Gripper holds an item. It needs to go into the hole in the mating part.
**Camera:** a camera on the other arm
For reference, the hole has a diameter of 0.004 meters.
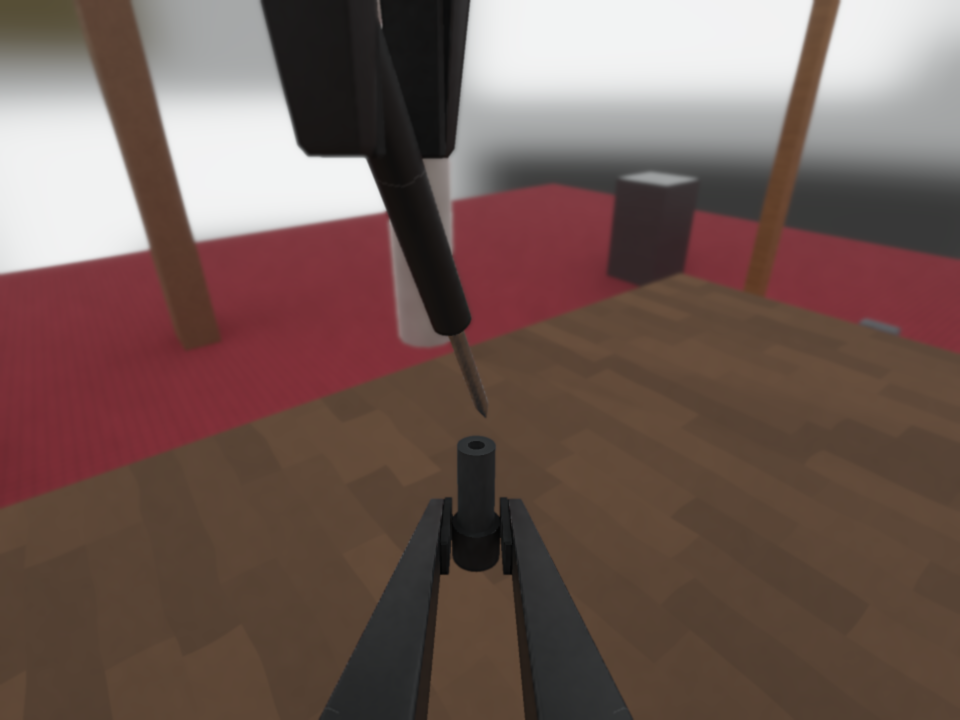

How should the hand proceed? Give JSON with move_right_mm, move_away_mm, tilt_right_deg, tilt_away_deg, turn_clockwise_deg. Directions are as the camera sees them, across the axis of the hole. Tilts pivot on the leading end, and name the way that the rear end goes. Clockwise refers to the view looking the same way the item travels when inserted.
{"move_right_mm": -2.2, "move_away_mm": 0.7, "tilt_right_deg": 12, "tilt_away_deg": 27, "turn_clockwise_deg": 0}
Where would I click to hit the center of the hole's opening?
(476, 445)
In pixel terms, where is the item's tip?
(486, 417)
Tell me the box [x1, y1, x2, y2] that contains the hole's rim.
[467, 440, 484, 449]
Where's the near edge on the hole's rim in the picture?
(476, 449)
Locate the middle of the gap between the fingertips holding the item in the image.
(387, 158)
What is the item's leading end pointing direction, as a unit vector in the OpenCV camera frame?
[0.22, 0.66, 0.72]
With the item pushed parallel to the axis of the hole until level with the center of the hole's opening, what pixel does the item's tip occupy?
(485, 446)
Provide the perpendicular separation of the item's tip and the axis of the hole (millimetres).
2.3
